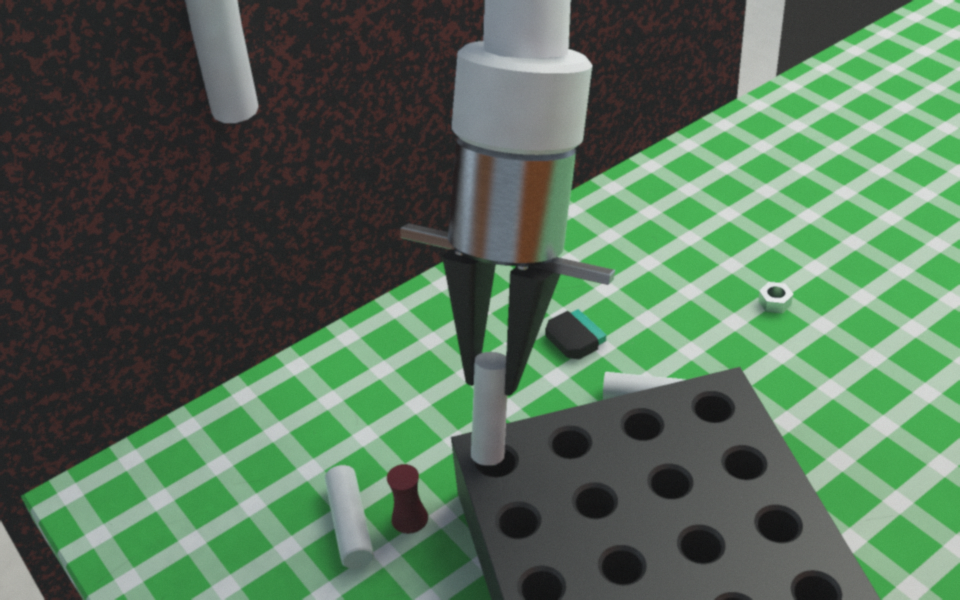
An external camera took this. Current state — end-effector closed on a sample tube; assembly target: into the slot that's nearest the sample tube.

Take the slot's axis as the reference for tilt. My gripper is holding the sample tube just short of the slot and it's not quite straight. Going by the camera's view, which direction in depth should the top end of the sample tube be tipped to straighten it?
Toward the camera

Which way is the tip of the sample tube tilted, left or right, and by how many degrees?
Left, 6.7 degrees

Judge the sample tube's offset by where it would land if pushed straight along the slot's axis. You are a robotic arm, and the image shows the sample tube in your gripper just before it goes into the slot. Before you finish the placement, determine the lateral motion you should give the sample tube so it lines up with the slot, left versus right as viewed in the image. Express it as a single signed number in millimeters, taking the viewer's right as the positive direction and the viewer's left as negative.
+5.0 mm

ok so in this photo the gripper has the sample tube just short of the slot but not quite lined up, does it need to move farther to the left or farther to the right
farther to the right

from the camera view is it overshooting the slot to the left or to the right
to the left

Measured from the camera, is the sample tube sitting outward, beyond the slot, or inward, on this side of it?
Outward
